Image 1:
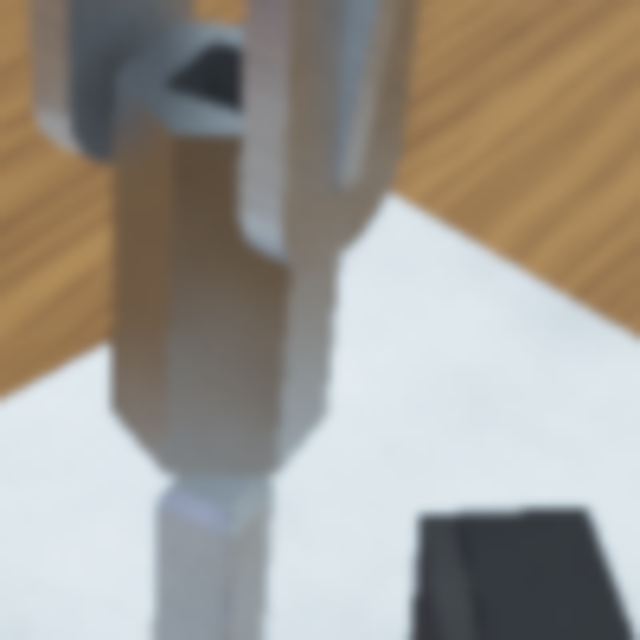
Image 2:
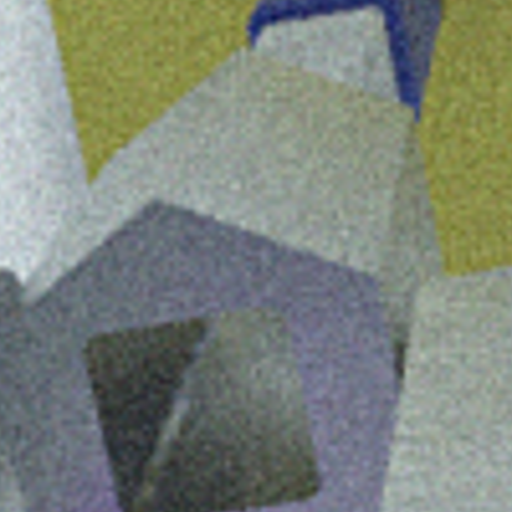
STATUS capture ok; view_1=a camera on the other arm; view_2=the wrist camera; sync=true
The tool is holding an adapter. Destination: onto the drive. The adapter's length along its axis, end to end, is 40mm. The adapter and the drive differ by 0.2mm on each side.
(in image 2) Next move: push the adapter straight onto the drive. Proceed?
Yes. It's lined up and straight, so push it straight on.
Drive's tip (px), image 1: [216, 482]
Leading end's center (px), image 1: [218, 416]
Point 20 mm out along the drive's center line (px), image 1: [223, 329]
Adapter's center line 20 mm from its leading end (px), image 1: [226, 255]
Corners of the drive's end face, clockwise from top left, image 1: [202, 448], [268, 474], [231, 517], [163, 490]
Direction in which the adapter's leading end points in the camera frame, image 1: [-0.02, 0.84, 0.55]
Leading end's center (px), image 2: [278, 219]
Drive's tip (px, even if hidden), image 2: [291, 185]
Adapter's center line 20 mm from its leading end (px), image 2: [245, 306]
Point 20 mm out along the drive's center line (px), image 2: [261, 264]
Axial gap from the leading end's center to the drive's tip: 8.9 mm
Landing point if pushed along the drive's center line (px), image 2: [291, 186]
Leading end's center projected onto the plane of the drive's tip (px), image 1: [215, 482]
